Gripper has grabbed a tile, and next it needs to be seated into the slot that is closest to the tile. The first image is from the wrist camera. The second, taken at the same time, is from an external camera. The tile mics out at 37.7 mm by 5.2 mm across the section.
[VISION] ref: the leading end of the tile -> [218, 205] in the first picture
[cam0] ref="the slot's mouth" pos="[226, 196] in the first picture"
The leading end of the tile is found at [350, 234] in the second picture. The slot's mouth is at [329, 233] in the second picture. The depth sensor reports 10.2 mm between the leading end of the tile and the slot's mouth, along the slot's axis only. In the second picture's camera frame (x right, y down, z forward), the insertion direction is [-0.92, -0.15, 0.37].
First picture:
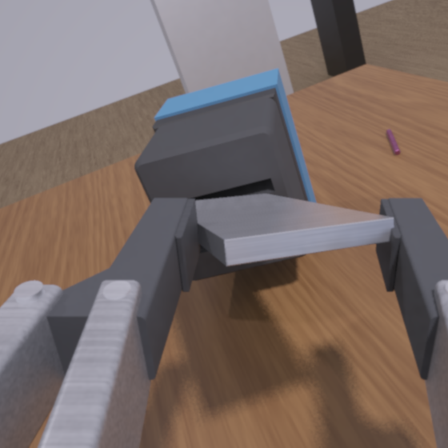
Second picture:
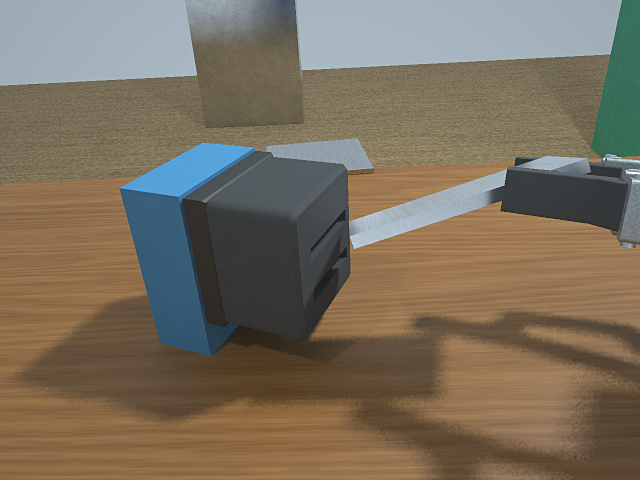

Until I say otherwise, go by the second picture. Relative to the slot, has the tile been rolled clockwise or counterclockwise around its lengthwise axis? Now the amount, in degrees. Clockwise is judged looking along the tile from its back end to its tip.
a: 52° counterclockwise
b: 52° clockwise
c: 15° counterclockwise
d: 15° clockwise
d
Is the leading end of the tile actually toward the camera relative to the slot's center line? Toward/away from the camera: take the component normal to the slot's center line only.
Yes
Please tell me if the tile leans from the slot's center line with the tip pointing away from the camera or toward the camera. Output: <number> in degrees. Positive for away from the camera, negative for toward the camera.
-16
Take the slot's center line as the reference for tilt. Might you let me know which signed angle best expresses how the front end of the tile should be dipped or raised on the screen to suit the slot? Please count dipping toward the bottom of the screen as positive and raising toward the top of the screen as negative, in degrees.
-27°
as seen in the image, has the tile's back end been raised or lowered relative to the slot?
it's been raised.
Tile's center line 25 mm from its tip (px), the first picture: [234, 211]
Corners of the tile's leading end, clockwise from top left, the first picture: [166, 203], [265, 193], [266, 206], [167, 217]
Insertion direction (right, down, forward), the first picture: [0.00, -0.49, 0.87]
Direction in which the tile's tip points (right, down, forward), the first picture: [-0.35, -0.08, 0.93]
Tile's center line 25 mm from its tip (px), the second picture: [408, 215]
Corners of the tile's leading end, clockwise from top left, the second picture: [348, 221], [351, 232], [353, 249], [349, 236]
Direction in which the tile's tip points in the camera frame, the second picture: [-0.94, 0.31, 0.10]
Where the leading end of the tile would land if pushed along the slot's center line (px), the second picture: [328, 230]
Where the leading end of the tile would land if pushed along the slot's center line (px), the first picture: [221, 192]
